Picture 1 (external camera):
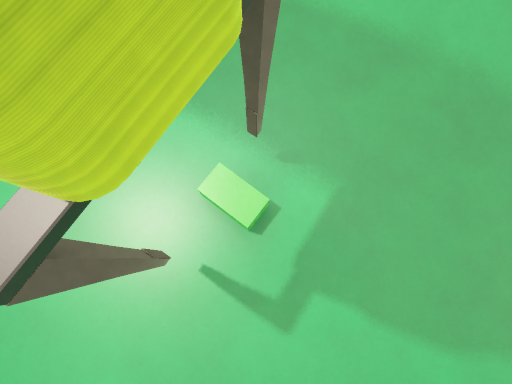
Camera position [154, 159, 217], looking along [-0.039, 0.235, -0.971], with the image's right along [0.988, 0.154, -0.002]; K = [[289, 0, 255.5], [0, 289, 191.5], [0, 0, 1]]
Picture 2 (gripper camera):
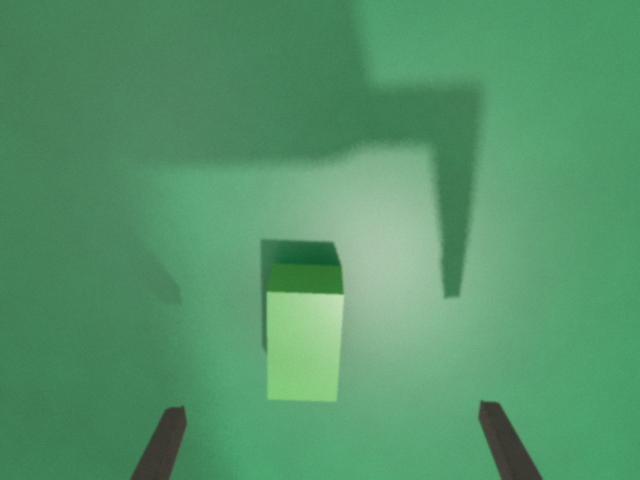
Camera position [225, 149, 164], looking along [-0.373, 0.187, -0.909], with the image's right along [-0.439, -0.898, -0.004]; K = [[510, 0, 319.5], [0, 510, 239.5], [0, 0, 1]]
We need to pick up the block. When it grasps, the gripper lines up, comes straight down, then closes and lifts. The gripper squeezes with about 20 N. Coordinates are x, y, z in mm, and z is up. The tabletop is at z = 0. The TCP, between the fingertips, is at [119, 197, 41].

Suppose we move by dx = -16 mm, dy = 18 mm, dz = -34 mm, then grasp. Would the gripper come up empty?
Yes

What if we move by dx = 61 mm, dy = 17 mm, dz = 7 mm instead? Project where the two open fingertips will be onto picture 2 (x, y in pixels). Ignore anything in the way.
[0, 297] and [349, 289]

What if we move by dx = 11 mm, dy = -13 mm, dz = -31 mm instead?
[220, 317] and [479, 312]

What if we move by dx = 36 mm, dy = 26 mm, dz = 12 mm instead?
[25, 388] and [358, 382]

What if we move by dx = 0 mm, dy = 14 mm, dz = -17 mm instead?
[163, 392] and [426, 387]
